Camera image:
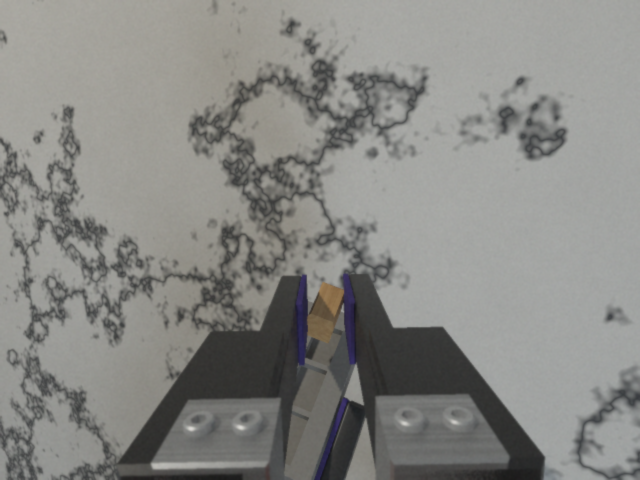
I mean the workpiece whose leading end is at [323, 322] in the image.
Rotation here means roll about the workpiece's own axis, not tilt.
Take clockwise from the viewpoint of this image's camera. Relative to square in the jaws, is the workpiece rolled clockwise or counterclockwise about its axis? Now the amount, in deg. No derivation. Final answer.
Clockwise, 21 degrees

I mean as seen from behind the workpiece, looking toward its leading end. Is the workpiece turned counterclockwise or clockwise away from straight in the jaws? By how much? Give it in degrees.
Clockwise, 21 degrees

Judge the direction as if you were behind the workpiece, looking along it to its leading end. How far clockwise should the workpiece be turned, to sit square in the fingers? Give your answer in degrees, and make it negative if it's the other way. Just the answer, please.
-21
